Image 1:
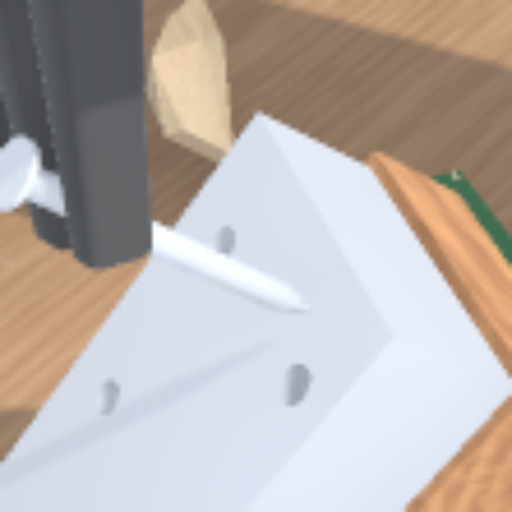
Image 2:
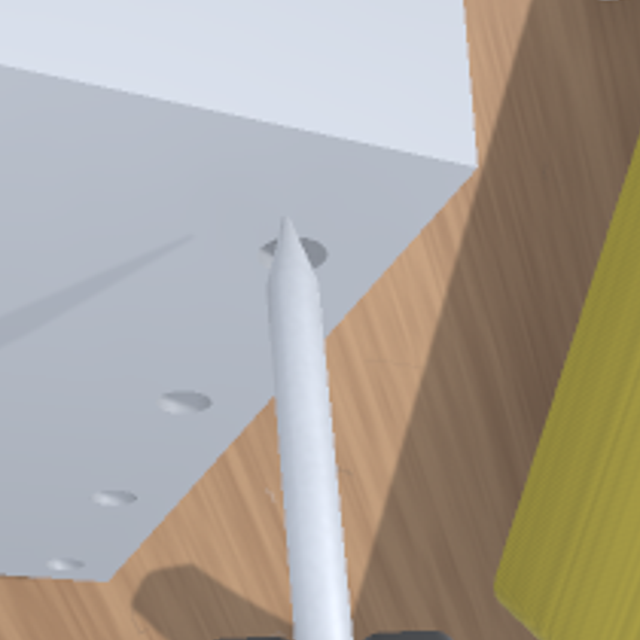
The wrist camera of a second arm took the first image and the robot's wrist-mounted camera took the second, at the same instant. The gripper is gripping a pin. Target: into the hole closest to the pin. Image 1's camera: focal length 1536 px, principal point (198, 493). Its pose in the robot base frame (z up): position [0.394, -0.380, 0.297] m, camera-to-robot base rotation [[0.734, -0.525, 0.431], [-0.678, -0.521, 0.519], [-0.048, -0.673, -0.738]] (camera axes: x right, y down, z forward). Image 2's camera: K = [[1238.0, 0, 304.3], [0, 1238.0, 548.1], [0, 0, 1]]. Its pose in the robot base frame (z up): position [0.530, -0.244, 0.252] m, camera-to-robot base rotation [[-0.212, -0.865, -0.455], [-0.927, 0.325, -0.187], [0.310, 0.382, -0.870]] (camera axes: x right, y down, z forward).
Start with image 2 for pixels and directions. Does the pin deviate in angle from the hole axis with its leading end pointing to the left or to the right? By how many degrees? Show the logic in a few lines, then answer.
Leading end at (286, 218)
30 mm back along its center line: (319, 588)
If it were straight, that would be at (299, 594)
The difference has a component of 20.3 px to the right
At about 14.31 px/mm, that's 20.3 / 14.31 = 1.4 mm
Its rear end leans asin(1.4 / 30) = 3° that way, so its leading end points to the left
=> Left, 3°
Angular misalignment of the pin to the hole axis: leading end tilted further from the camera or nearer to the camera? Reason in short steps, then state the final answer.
Leading end at (286, 218)
30 mm back along its center line: (319, 588)
If it were straight, that would be at (299, 594)
The difference has a component of 4.1 px nearer to the camera
At about 3.67 px/mm, that's 4.1 / 3.67 = 1.1 mm
Its rear end leans asin(1.1 / 30) = 2° that way, so its leading end points further from the camera
=> Further
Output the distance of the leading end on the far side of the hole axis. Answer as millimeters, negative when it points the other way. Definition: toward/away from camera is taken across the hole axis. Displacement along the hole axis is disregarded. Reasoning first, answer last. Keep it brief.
Image 2: leading end at (286, 218), hole at (292, 255)
Image 1: leading end at (310, 311), hole at (295, 384)
Let g be the gap along the axis, d the offset away from image 2's camera, and s the offset to the right in image 2
s ≈ -0.4 mm
In image 2 it looks -2.8 mm out along the axis: 0.86 g + 0.5 d = -2.8
In image 1 it looks -10.0 mm across the axis (down is positive): 0.99 d + 0.13 s = -10.0
Solving: g = 2.6 mm, d = -10.0 mm
=> -10.0
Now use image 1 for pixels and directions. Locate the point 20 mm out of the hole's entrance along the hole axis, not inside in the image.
(182, 343)
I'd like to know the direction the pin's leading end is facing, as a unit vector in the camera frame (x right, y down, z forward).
[0.73, 0.24, 0.64]
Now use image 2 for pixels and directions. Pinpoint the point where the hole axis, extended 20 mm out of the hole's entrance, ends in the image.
(300, 474)
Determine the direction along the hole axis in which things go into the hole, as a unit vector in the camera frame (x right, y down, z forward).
[-0.03, -0.96, 0.29]
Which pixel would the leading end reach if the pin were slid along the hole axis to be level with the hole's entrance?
(285, 189)
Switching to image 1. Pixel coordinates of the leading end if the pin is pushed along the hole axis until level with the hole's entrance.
(324, 317)
